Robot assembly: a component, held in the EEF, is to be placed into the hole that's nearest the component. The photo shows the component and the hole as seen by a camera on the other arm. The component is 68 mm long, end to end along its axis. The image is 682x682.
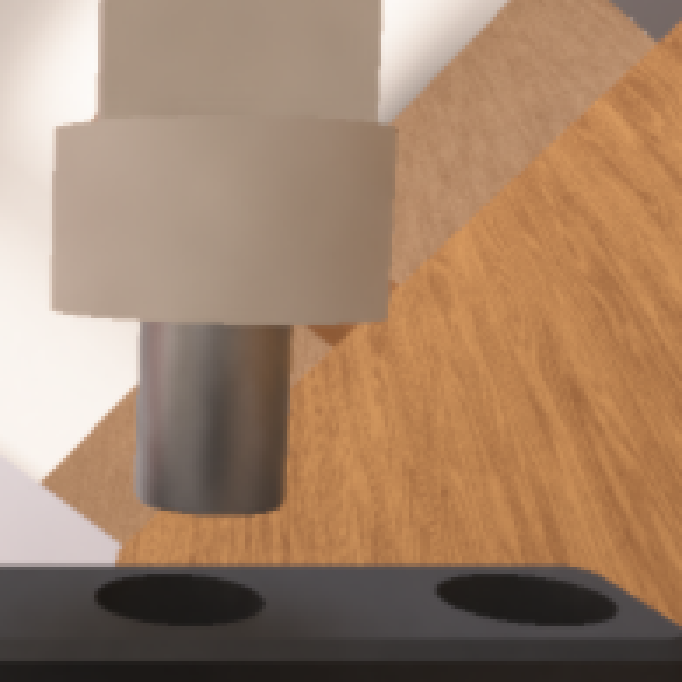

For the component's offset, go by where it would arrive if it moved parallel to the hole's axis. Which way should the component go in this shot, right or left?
It should go left.
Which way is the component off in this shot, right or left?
It's off to the right.
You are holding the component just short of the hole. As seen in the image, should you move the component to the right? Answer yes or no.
No
